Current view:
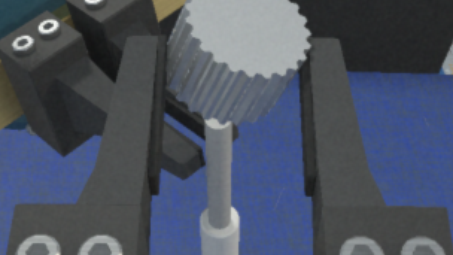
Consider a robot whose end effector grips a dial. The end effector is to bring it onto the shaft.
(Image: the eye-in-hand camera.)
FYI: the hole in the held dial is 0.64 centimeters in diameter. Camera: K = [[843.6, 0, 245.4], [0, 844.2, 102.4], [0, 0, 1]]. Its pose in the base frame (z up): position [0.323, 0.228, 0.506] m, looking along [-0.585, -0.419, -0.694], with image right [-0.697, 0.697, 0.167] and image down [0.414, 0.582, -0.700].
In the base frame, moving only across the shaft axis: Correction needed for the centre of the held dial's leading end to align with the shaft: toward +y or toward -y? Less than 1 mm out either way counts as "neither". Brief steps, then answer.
Move to the right ≈ -0.9 mm, along [-0.72, 0.68, 0.15]
Move further from the camera ≈ 13.2 mm, along [-0.66, -0.74, 0.14]
y: -0.9 × 0.68 + 13.2 × -0.74 = -10.4 mm
So: -y

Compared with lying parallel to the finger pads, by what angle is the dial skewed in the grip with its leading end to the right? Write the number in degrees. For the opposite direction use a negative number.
-18

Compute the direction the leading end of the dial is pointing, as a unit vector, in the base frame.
[0.01, -0.24, -0.97]

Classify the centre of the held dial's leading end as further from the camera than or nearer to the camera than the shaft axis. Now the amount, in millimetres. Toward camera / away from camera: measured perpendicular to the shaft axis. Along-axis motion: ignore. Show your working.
Leading end at (222, 73), shaft at (218, 118)
Gap along the axis ≈ 32.6 mm
Pushed straight on, it lands at (222, 167)
Its miss has a component of 49.4 px nearer to the camera
Scale that way ≈ 3.74 px/mm
Offset = 49.4 / 3.74 = 13.2 mm
So: nearer, 13.2 mm

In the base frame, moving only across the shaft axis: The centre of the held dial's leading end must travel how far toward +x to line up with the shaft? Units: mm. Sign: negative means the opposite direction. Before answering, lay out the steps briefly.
Move to the right ≈ -0.9 mm, along [-0.72, 0.68, 0.15]
Move further from the camera ≈ 13.2 mm, along [-0.66, -0.74, 0.14]
x: -0.9 × -0.72 + 13.2 × -0.66 = -8.1 mm
So: -8.1

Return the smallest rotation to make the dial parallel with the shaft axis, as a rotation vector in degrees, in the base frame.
[14, 12, -3]

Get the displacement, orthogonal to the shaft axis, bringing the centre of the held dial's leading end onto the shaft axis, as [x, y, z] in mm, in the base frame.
[-8.1, -10.4, 1.7]

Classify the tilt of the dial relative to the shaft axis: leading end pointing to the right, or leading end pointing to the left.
left

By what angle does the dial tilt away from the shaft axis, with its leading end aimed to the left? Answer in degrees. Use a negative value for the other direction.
+18

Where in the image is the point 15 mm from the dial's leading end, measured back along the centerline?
(249, 23)

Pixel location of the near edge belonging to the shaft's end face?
(218, 129)

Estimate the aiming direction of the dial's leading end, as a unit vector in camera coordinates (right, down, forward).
[-0.33, 0.54, 0.77]

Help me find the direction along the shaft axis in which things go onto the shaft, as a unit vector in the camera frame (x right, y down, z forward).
[-0.02, 0.60, 0.80]
